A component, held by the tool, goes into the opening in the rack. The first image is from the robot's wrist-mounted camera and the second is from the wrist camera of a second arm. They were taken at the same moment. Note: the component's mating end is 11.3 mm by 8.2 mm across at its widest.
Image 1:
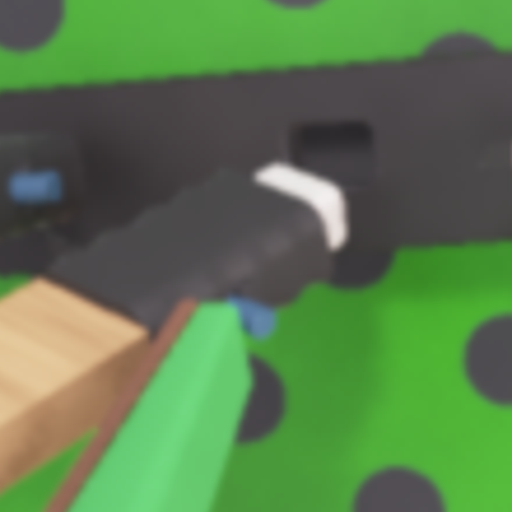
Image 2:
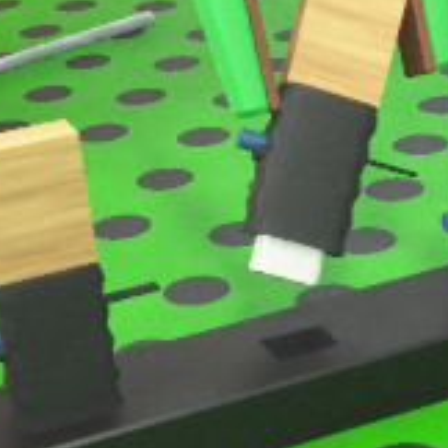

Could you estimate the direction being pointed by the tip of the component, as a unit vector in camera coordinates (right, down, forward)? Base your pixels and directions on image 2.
[-0.25, 0.96, 0.10]

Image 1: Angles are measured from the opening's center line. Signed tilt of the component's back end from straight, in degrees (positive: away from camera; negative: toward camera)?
+32°

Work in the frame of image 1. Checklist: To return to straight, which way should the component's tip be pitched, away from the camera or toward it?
The tip should be pitched 32° away from the camera.

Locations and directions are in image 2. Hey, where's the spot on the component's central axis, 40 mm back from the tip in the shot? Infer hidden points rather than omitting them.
[340, 46]

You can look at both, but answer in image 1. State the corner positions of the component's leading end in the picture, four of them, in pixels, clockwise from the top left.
[273, 163], [339, 189], [345, 243], [280, 216]

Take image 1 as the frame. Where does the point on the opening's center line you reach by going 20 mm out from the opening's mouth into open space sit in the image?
[272, 174]

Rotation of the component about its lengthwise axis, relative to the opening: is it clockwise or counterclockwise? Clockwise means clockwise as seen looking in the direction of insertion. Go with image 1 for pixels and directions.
clockwise

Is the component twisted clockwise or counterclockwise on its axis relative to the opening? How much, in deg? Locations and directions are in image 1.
clockwise, 15°

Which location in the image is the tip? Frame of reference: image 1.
[309, 203]

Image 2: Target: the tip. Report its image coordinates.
[282, 278]

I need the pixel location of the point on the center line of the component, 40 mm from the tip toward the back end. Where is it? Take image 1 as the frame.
[26, 376]

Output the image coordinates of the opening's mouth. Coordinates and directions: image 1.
[329, 155]

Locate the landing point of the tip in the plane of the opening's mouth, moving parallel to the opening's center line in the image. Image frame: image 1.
[335, 192]

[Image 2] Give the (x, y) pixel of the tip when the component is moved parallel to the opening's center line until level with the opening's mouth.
[286, 330]

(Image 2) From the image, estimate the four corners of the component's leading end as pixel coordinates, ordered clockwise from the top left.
[248, 270], [256, 270], [316, 286], [306, 285]

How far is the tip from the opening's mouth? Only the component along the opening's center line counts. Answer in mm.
10.0 mm

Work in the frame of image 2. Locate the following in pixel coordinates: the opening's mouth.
[299, 341]

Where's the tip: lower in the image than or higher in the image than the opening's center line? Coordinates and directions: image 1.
lower

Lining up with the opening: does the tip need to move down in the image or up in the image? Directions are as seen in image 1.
up

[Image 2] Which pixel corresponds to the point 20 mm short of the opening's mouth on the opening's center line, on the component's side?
[291, 233]

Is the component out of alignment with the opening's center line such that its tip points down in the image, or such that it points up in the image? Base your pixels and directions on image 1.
up

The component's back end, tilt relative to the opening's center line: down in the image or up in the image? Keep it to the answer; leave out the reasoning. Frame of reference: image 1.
down

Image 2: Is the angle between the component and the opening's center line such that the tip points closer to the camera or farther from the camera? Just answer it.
closer
